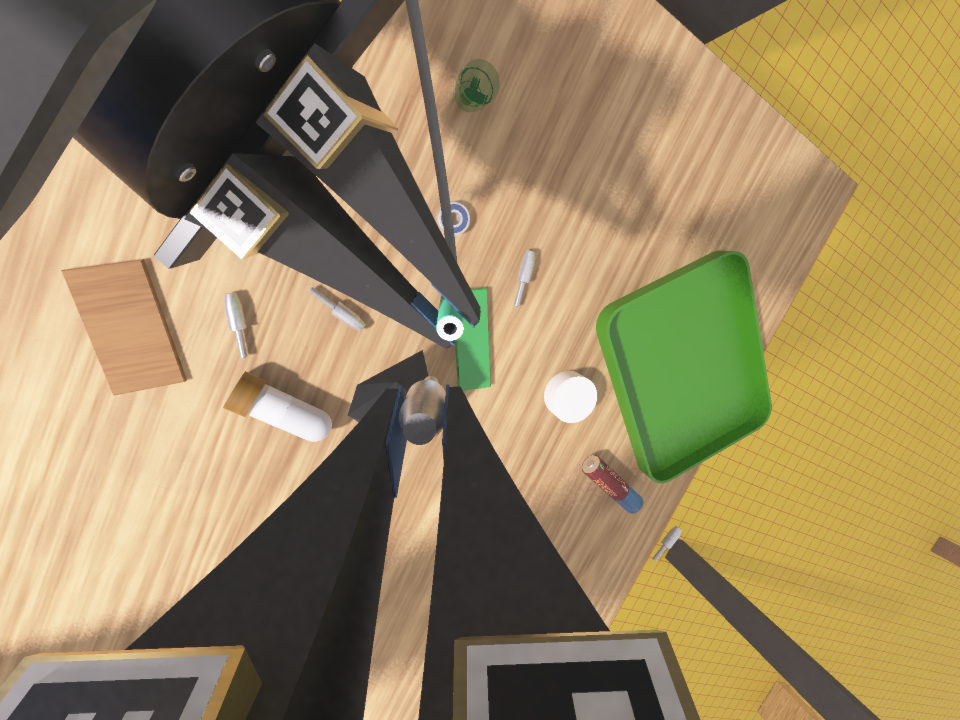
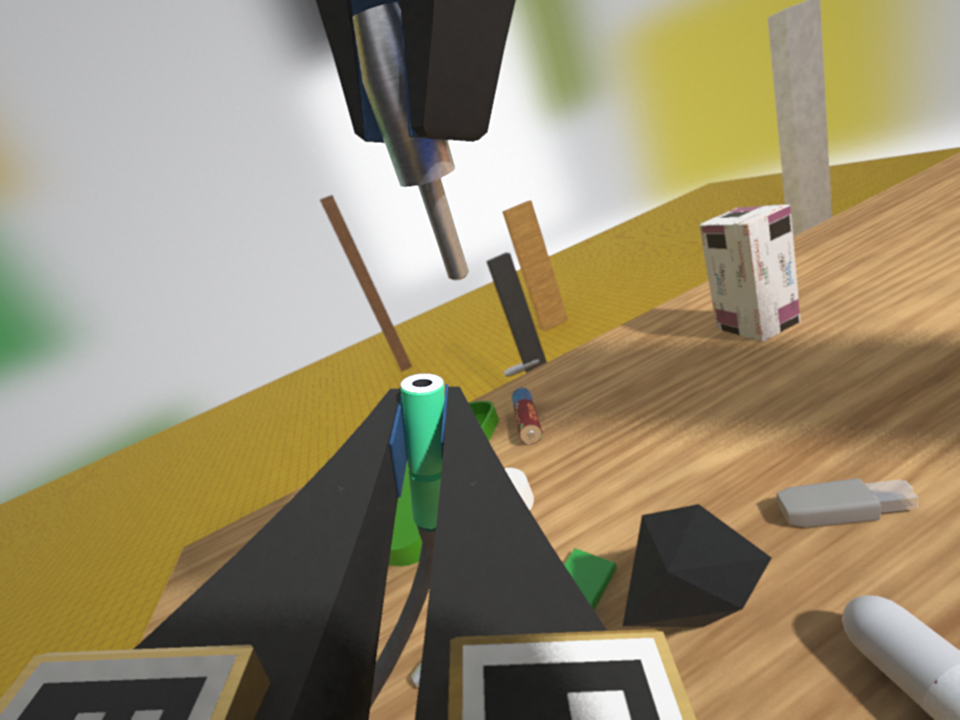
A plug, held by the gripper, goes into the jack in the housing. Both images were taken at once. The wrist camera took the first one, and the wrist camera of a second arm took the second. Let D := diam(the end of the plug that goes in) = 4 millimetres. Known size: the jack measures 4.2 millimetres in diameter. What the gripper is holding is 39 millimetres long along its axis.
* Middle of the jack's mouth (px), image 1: (450, 328)
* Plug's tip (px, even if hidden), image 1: (430, 382)
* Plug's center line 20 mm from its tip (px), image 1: (426, 401)
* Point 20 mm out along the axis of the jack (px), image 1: (447, 360)
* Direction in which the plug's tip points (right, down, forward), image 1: [-0.06, -0.16, 0.98]
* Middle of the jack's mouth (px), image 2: (422, 383)
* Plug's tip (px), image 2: (459, 276)
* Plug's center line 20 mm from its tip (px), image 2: (423, 162)
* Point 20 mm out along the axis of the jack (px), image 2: (415, 282)
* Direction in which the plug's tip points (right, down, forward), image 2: [0.25, 0.78, 0.58]
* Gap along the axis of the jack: 20.6 mm
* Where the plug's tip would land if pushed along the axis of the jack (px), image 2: (462, 378)
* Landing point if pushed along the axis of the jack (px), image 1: (435, 347)

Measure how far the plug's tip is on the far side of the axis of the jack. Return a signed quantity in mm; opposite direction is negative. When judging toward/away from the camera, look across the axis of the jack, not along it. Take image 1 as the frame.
7.1

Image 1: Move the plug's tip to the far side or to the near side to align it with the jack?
Near side

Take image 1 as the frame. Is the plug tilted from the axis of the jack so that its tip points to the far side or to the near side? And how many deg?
Far side, 19°

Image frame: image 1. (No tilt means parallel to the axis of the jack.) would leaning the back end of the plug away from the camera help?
yes

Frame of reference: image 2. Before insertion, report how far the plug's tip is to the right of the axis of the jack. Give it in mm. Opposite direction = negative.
8.0

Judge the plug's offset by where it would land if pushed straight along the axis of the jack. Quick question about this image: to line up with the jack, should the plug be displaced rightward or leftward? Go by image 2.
It should be displaced leftward.

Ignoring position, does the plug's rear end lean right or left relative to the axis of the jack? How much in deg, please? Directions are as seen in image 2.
Left, 15°
